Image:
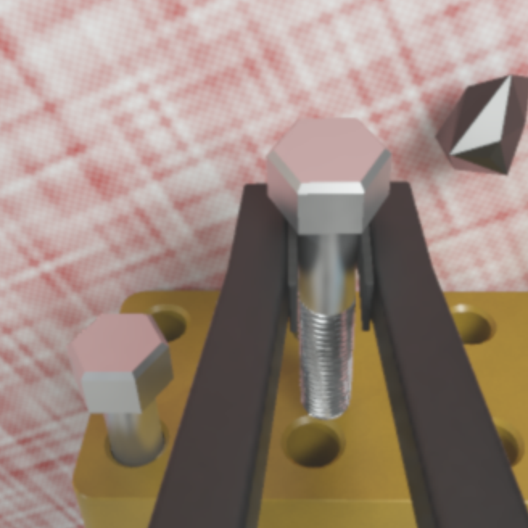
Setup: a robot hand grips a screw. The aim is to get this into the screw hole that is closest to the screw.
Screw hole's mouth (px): (313, 441)
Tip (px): (325, 398)
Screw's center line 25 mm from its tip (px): (326, 338)
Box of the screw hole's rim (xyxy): [286, 419, 340, 464]
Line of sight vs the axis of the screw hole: 37°
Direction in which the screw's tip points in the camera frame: [0.01, 0.70, 0.71]
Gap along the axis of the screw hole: 1 mm
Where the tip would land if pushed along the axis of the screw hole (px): (325, 401)
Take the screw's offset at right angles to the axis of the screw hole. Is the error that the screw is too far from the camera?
Yes
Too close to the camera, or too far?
Too far.
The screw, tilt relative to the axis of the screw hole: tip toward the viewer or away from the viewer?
Away
